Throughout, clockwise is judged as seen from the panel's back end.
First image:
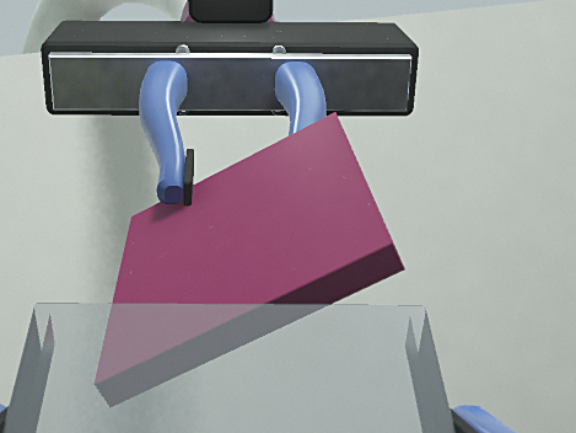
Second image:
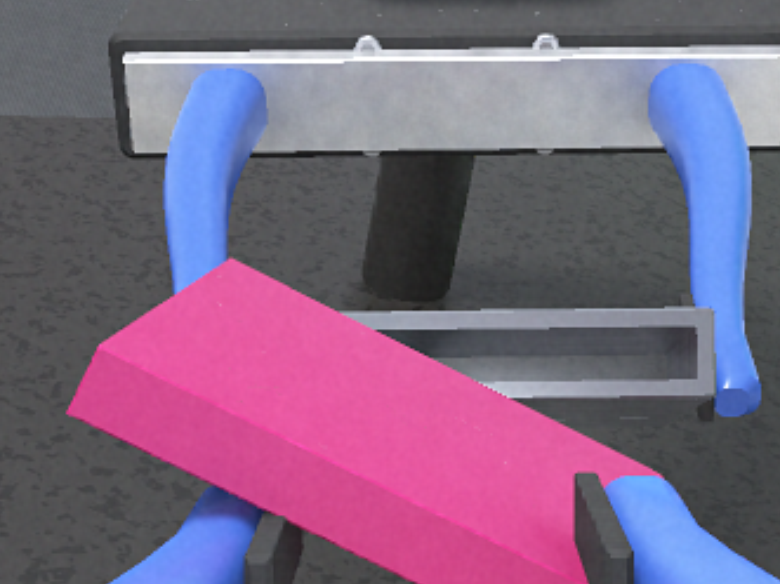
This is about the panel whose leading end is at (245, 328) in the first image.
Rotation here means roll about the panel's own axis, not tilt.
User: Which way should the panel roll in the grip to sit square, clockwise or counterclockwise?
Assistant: counterclockwise
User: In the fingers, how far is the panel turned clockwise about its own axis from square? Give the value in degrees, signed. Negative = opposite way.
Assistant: 27.7
